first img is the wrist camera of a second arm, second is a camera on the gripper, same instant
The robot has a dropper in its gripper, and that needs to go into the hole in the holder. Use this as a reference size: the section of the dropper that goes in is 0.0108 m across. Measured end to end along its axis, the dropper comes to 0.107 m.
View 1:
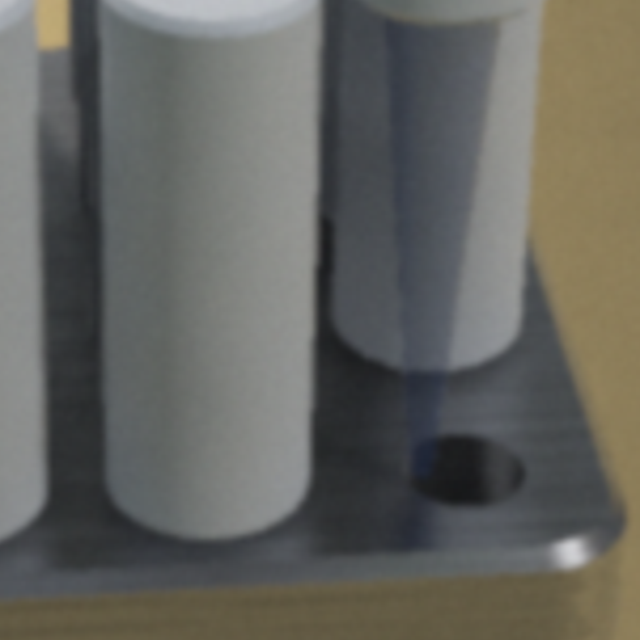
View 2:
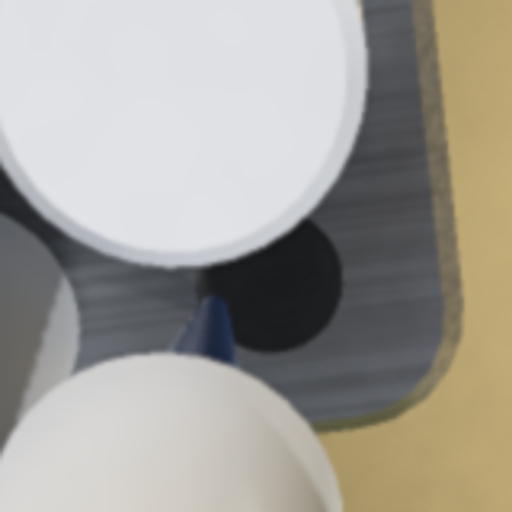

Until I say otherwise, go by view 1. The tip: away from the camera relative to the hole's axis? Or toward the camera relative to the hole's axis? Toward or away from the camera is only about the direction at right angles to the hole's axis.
Toward

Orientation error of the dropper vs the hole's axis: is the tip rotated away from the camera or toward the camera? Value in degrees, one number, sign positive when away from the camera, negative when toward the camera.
-3

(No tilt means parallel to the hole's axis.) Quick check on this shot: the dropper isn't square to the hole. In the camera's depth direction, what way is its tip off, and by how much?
Toward the camera, 3°

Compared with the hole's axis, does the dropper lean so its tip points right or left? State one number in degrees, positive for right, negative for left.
0

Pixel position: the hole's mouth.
(464, 470)

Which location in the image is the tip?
(420, 470)

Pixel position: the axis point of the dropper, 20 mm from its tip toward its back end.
(429, 291)

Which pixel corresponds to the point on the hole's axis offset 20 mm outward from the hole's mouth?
(474, 297)

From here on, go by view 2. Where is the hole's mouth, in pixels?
(268, 281)

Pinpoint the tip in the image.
(213, 309)

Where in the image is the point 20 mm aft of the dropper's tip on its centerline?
(199, 374)

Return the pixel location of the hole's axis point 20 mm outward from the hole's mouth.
(261, 355)

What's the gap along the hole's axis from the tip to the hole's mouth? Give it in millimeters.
1.3 mm

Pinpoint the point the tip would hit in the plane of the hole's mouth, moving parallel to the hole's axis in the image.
(214, 305)

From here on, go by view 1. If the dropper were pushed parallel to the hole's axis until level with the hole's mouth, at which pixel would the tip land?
(419, 481)
